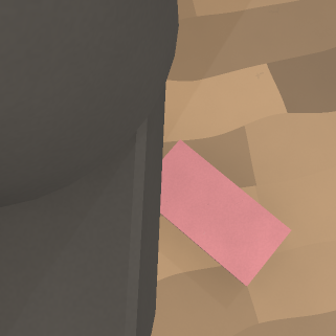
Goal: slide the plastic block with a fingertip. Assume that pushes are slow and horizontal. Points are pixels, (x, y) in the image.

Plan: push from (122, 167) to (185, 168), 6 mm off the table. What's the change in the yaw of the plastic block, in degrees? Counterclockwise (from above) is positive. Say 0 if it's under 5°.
-16
